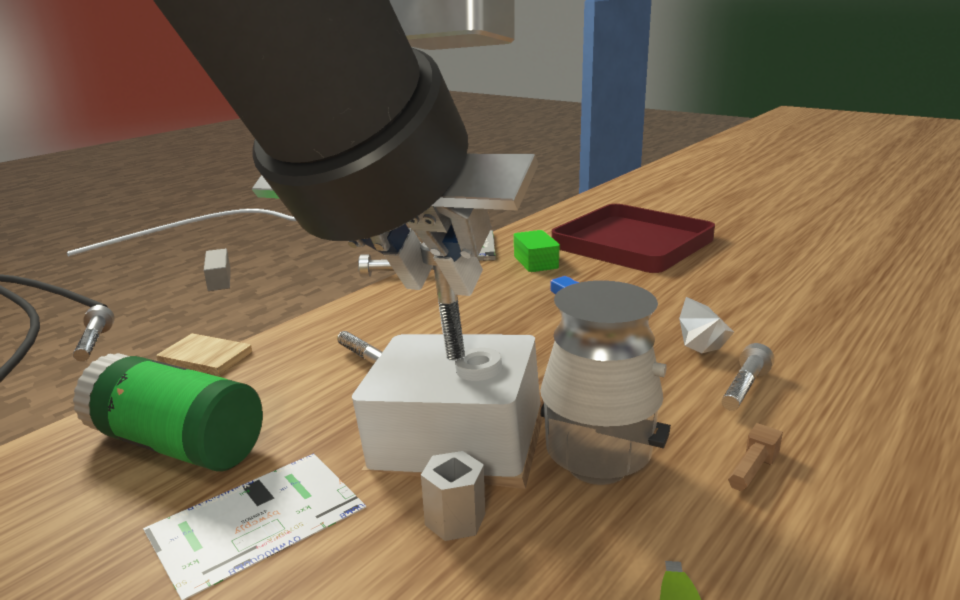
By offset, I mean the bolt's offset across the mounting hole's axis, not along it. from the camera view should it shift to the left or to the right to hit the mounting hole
to the right
